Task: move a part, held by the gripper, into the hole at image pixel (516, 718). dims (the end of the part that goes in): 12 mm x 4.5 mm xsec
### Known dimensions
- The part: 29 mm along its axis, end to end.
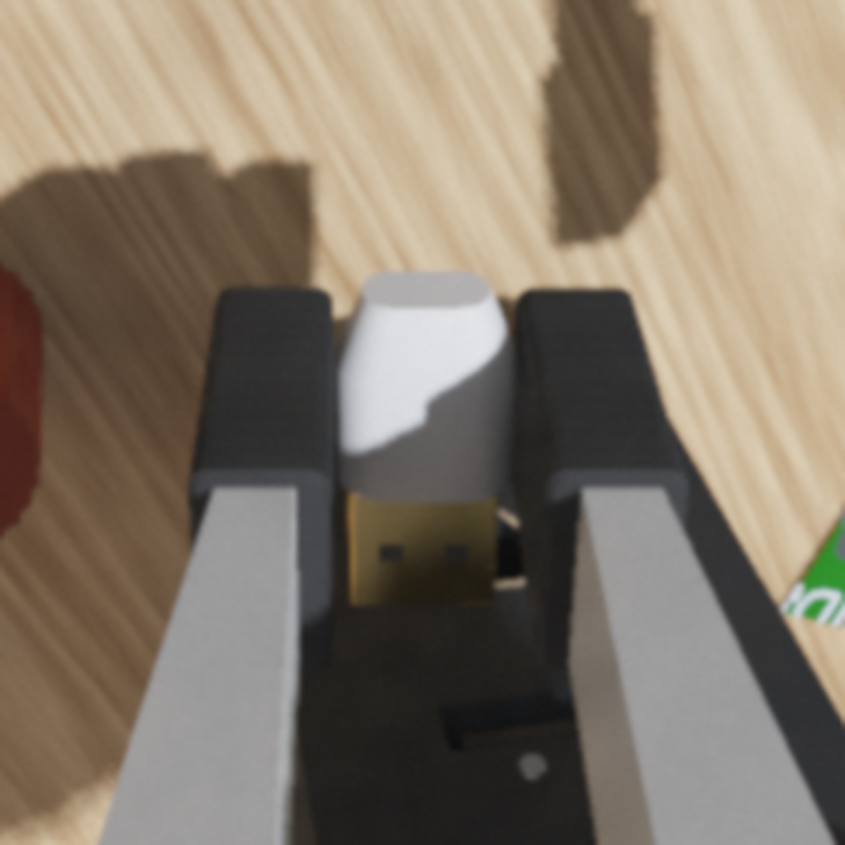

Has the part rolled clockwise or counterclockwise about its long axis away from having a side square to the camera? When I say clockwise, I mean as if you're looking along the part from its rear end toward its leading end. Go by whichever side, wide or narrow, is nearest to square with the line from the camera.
counterclockwise
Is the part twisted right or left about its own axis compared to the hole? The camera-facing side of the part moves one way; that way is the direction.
left
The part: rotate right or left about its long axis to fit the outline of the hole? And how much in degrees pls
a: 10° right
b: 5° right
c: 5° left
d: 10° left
a
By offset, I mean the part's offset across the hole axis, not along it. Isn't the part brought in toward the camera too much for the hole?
No
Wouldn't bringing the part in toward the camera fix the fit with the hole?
Yes
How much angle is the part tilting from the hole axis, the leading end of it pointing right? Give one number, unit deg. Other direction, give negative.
0
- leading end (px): x=421, y=587
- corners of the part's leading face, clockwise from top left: x=351, y=570, x=490, y=569, x=495, y=606, x=350, y=607
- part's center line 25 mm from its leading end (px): x=425, y=336
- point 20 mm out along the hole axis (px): x=524, y=527
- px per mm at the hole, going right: 12.2
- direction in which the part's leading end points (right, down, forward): [0.01, 0.91, 0.42]
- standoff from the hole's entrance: 7.8 mm
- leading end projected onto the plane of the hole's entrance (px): x=421, y=657
